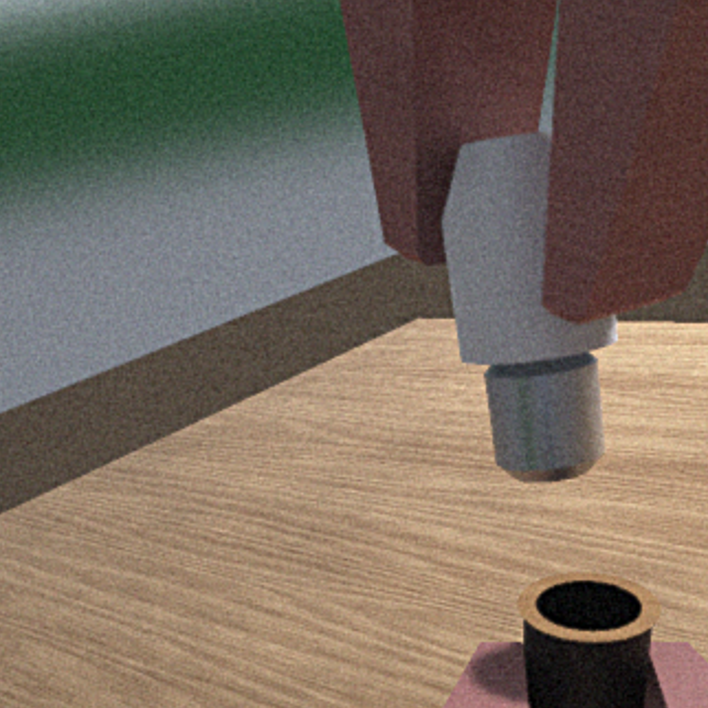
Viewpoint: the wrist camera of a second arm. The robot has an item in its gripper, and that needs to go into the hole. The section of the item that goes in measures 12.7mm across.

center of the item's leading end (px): (552, 472)
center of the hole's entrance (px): (588, 605)
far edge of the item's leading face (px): (554, 462)
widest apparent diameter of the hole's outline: 107 px
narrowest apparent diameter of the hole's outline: 51 px
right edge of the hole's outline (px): (642, 607)
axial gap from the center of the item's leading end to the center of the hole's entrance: 17.8 mm
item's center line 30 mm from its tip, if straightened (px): (563, 193)
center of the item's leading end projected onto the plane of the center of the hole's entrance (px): (546, 606)
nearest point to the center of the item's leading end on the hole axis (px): (597, 471)

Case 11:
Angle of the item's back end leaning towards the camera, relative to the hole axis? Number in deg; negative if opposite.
-7

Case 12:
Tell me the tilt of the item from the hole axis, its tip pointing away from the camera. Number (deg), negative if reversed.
-7

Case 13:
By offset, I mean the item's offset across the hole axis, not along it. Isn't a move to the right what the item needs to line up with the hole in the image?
Yes

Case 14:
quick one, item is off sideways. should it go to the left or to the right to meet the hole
to the right

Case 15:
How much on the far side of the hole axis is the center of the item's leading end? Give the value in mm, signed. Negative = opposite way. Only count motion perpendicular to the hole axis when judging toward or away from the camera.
-0.9

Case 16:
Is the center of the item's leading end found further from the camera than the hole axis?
no

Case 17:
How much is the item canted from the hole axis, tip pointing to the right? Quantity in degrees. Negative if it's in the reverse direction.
8

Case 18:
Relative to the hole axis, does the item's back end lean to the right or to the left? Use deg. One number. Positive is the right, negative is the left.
-8
